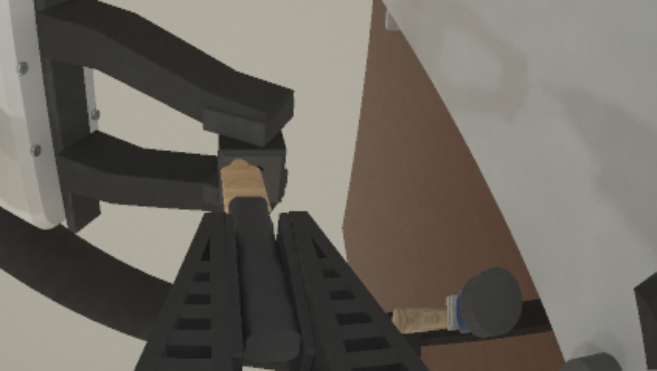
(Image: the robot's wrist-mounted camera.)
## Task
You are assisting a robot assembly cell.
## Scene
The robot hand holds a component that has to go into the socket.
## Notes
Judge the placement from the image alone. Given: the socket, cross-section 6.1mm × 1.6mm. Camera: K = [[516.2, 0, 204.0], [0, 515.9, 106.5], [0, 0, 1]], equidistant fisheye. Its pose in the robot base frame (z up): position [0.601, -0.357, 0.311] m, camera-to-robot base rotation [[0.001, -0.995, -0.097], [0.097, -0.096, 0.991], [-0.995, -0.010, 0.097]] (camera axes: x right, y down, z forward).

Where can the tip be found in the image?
(238, 159)
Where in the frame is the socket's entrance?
(254, 168)
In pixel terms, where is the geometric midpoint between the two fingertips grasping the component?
(254, 240)
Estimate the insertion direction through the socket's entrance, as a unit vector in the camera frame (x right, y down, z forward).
[0.00, -0.45, 0.90]
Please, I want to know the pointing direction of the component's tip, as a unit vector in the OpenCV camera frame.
[-0.01, -0.28, 0.96]
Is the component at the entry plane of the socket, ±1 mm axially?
no
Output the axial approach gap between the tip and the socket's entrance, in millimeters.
9.3 mm
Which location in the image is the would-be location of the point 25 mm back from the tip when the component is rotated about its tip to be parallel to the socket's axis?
(245, 222)
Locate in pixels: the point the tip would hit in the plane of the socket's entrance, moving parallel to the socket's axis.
(236, 141)
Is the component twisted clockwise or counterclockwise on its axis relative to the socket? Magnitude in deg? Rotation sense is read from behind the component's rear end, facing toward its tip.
0°
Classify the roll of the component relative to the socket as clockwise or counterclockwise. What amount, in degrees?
0°
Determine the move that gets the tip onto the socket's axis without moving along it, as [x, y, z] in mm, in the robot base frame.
[-8.2, 3.6, -4.9]
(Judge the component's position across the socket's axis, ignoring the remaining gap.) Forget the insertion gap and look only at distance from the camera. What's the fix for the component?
Move it away from the camera.
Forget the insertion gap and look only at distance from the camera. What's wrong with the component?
Too close to the camera.
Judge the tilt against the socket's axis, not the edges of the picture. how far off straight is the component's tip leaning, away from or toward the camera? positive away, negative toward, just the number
+10°
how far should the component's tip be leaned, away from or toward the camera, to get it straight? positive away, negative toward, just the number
-10°
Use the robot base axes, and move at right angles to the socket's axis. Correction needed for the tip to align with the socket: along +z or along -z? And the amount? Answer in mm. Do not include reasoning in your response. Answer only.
-z, 4.9 mm
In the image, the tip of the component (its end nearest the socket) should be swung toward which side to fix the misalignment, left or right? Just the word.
right
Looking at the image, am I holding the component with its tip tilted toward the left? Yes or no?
Yes
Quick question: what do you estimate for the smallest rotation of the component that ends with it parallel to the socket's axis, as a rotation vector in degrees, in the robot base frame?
[0, 1, -10]
